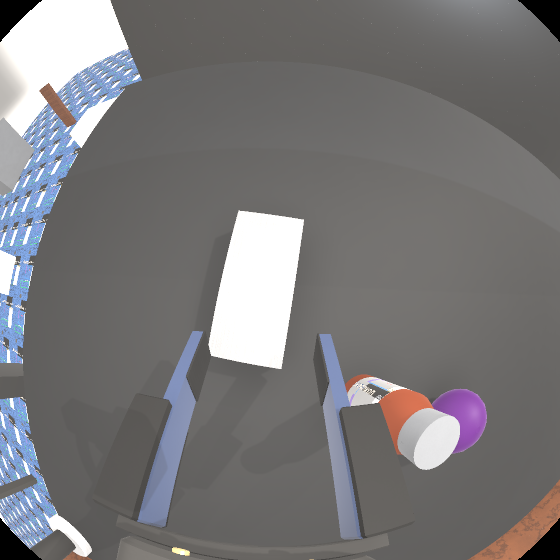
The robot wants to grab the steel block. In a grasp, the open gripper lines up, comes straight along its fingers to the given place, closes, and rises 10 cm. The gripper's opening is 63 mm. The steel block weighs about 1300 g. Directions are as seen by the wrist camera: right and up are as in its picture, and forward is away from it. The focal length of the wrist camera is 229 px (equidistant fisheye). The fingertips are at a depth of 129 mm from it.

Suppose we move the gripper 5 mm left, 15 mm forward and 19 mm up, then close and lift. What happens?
The fingers miss it, and close on air.

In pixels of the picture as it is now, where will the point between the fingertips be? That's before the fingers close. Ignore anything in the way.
(255, 310)
